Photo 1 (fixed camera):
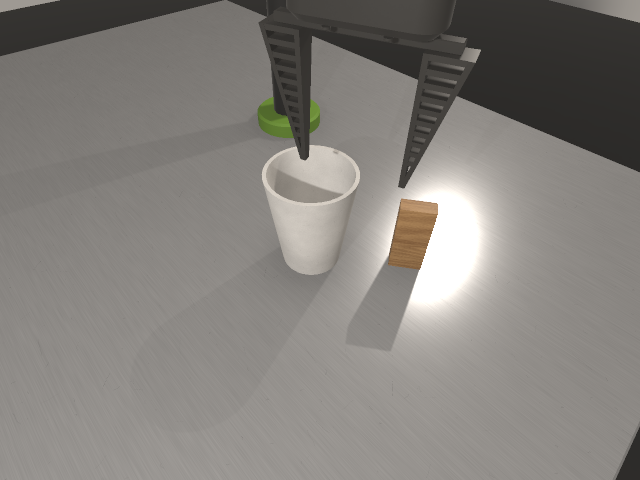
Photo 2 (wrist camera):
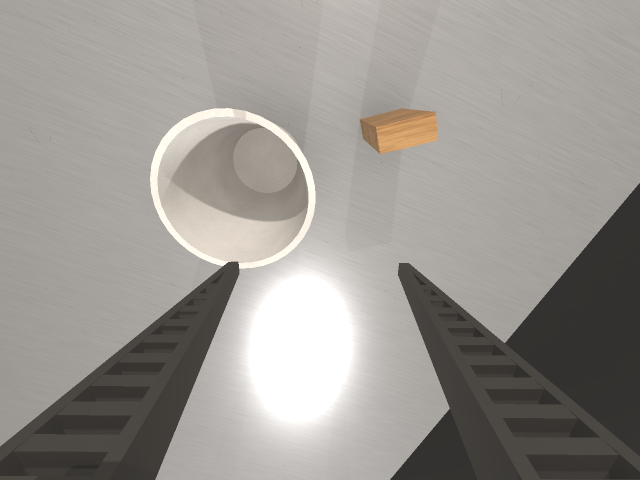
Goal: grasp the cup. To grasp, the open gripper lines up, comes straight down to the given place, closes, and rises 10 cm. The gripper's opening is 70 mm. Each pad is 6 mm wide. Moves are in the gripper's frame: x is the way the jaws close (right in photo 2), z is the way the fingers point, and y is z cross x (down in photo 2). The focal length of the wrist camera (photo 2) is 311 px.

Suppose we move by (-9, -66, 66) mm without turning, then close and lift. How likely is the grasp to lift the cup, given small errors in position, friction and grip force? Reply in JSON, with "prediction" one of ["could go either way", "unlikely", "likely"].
{"prediction": "unlikely"}

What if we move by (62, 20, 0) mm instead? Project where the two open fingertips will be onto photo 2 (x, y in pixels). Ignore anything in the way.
(375, 306) and (525, 307)

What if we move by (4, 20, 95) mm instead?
(277, 227) and (371, 228)
